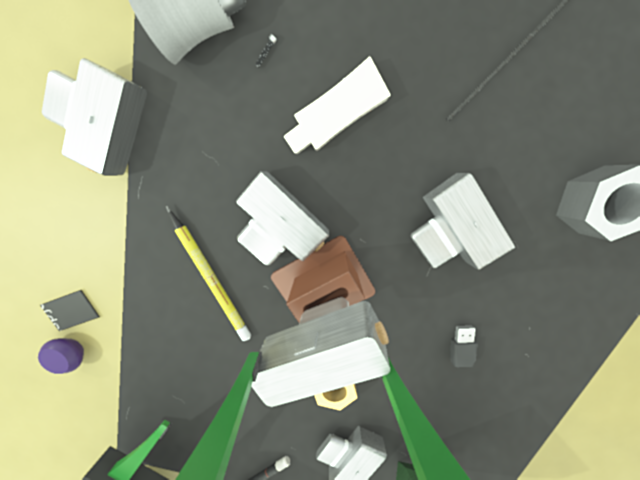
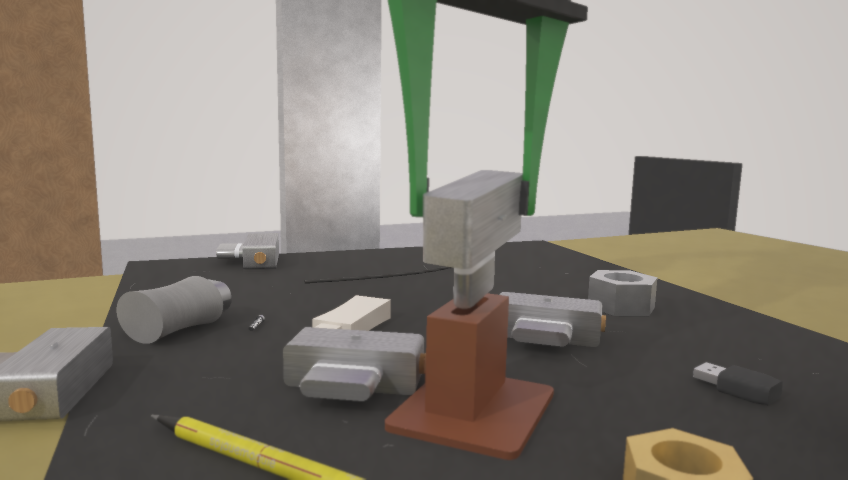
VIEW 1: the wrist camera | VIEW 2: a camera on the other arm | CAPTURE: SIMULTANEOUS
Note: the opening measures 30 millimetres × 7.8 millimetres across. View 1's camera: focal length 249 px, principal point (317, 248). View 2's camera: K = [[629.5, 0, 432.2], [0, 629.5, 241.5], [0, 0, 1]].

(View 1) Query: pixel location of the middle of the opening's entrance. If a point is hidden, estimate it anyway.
(325, 301)
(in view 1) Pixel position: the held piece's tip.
(324, 309)
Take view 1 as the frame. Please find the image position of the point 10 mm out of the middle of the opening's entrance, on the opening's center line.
(325, 310)
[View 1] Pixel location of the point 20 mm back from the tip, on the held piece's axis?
(321, 332)
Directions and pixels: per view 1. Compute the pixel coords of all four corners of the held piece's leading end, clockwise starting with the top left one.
(301, 312), (344, 295), (349, 306), (307, 321)
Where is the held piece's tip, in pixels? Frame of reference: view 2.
(474, 295)
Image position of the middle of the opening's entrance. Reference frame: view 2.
(470, 305)
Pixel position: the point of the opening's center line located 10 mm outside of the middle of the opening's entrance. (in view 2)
(471, 281)
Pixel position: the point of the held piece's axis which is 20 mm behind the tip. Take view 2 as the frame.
(475, 248)
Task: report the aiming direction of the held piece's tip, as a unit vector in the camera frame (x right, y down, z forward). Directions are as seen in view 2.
[-0.01, 0.96, 0.29]
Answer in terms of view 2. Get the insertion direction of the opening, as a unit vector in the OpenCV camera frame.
[-0.02, 0.98, 0.18]
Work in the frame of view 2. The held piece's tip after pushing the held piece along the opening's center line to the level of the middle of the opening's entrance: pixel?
(473, 306)
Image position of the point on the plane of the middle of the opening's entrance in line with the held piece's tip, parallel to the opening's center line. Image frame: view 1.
(325, 305)
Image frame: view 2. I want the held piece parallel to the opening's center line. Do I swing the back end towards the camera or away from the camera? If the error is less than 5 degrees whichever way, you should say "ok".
Away
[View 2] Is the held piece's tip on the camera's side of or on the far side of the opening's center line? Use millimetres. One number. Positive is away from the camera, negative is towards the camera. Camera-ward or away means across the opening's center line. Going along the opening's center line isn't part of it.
-1.9
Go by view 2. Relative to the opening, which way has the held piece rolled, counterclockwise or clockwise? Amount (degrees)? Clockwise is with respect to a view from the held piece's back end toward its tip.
3 degrees clockwise
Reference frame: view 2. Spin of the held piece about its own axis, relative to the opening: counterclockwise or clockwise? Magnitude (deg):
3 degrees clockwise
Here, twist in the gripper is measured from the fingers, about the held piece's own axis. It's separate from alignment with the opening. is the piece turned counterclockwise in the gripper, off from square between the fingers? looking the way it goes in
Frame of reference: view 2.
yes
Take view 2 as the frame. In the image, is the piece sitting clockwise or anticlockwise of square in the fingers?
anticlockwise
